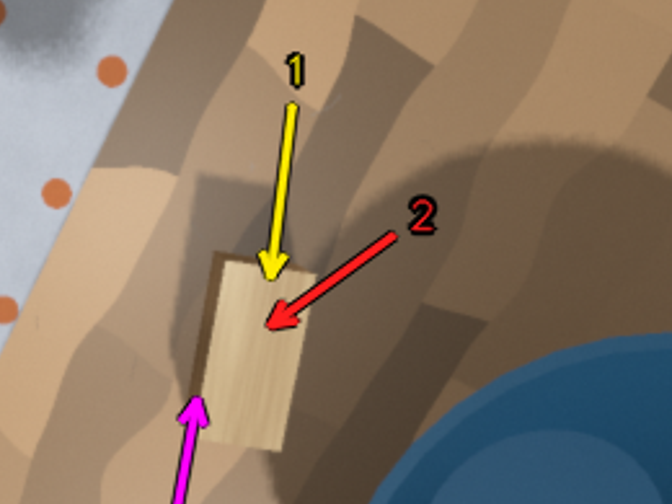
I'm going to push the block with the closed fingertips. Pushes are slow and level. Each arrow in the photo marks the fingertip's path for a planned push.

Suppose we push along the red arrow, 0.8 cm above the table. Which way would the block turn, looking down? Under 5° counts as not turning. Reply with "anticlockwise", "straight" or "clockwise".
anticlockwise
